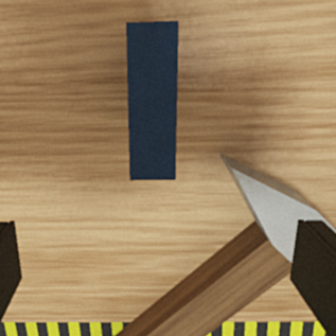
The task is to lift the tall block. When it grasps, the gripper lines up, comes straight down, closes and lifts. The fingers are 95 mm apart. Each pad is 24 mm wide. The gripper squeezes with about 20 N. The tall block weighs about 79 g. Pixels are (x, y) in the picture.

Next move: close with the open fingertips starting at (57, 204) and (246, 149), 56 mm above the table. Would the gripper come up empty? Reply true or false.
true
